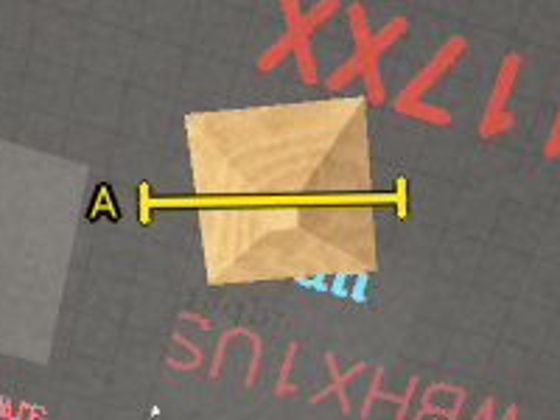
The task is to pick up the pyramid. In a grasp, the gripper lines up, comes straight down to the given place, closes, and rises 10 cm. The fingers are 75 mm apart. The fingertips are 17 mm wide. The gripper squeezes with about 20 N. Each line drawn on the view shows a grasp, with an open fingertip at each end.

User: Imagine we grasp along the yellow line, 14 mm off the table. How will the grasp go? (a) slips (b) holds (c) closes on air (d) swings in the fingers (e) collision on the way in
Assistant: a
